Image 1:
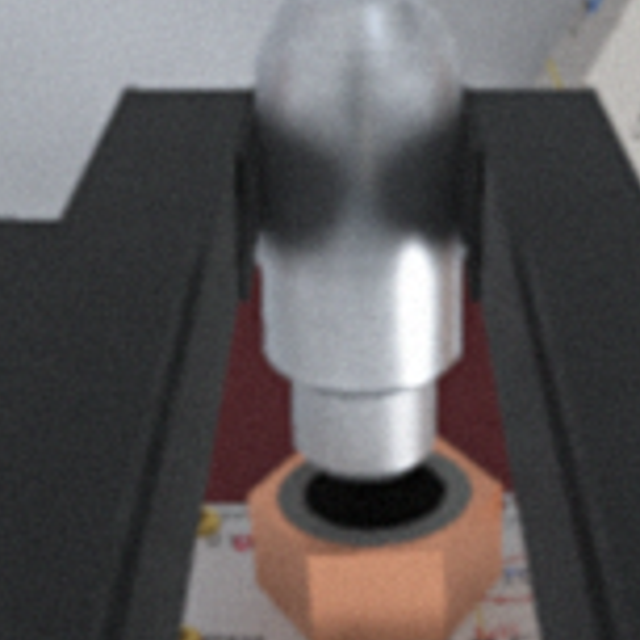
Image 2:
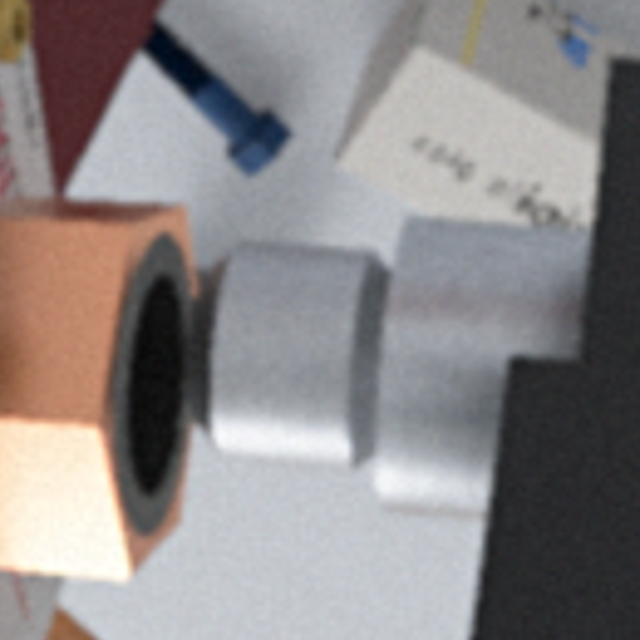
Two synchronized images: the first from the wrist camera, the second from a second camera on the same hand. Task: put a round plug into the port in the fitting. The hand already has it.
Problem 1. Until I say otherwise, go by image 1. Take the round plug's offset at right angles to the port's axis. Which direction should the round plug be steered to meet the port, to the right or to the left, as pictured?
It should be steered to the right.
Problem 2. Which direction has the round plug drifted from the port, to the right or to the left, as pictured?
It has drifted to the left.
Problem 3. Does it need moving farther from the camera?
No.
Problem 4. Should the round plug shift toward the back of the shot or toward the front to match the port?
Toward the front
